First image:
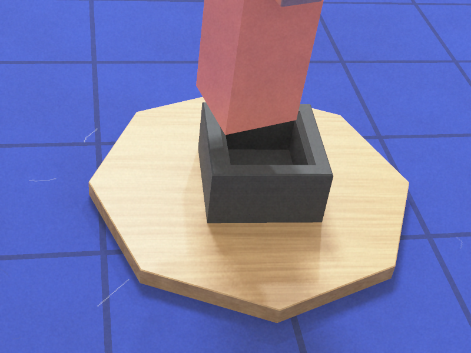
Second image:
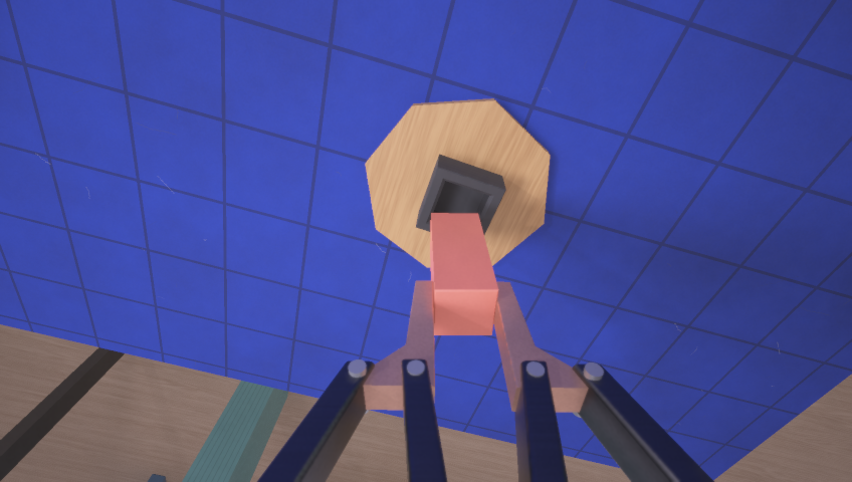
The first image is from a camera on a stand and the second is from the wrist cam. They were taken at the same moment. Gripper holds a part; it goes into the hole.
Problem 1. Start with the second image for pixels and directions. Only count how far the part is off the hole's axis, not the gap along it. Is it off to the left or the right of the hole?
left
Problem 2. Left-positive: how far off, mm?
3 mm
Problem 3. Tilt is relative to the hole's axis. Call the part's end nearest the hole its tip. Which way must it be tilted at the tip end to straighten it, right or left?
right
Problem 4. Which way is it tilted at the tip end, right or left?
left
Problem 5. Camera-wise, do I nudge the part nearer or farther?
nearer
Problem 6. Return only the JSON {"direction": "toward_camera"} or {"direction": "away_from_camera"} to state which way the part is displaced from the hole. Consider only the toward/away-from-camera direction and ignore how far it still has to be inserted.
{"direction": "away_from_camera"}
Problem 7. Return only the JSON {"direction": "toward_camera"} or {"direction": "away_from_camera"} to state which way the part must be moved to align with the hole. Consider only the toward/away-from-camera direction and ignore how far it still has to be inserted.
{"direction": "toward_camera"}
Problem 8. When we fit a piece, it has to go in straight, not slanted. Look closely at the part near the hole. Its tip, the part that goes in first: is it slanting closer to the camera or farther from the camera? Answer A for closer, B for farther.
A
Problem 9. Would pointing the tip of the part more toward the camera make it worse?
Yes
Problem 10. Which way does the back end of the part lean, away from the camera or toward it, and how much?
Away from the camera, 2 degrees.
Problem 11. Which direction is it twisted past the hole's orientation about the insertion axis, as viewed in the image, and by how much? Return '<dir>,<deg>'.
counterclockwise,17
